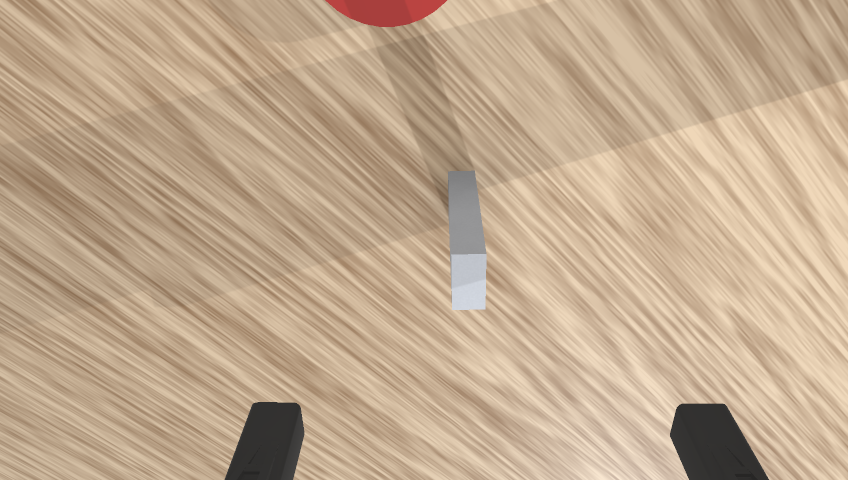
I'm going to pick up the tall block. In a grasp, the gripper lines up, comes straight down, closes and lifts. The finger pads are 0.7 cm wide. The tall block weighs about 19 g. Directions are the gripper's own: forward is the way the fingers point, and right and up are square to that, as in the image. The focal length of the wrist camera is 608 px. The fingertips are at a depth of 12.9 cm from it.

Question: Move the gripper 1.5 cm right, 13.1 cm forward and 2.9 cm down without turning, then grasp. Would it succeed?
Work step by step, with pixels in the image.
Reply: Open fingertips: [405, 240] and [590, 239]
Their height above the table: 3.2 cm
Way in: clear.
The fingers overlap it by 4.3 cm from their tips.
Width at the pads: 2.0 cm
Once gripped, the pads press on it head-on.
Weight: about 19 g
Center of mass: [464, 232], 0.7 cm horizontally from the middle of where it's gripped
The pads can hold that.
Answer: Yes

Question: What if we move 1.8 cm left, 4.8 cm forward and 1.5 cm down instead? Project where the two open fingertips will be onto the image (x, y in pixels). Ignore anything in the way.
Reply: [280, 333] and [545, 333]
